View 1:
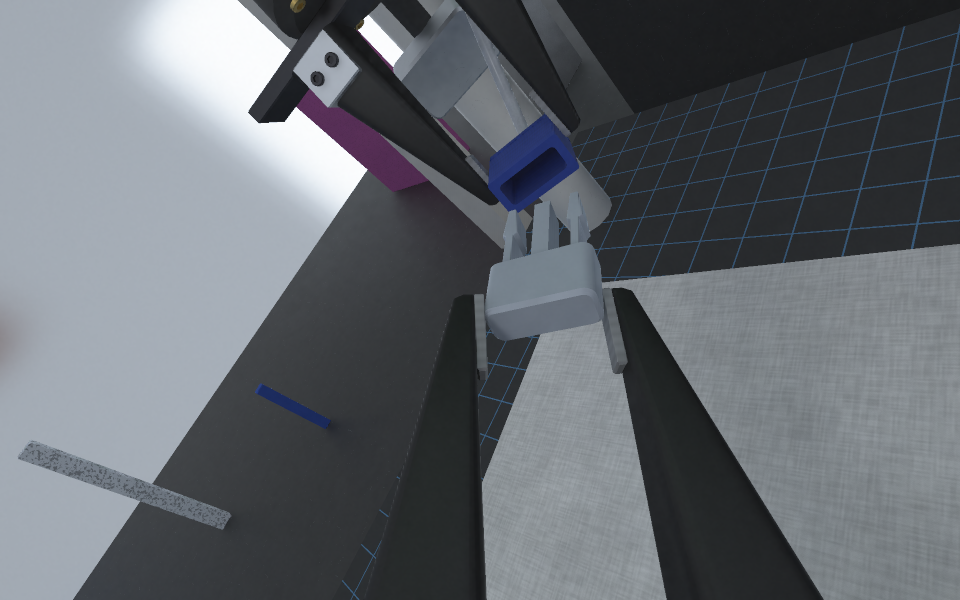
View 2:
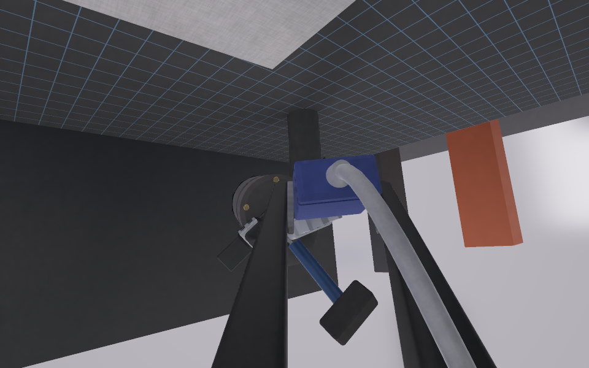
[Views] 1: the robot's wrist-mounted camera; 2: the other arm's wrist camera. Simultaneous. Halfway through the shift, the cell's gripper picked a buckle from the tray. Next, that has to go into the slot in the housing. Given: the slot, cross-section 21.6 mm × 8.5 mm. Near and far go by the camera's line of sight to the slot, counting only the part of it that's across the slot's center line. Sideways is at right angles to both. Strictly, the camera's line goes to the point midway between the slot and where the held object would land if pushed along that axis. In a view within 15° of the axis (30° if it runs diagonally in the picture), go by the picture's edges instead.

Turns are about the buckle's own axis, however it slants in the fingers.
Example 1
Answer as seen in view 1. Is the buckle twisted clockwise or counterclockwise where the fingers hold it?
counterclockwise
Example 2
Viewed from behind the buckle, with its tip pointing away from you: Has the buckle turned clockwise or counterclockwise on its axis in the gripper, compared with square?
counterclockwise
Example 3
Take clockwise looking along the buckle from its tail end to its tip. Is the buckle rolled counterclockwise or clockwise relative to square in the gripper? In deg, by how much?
counterclockwise, 22°
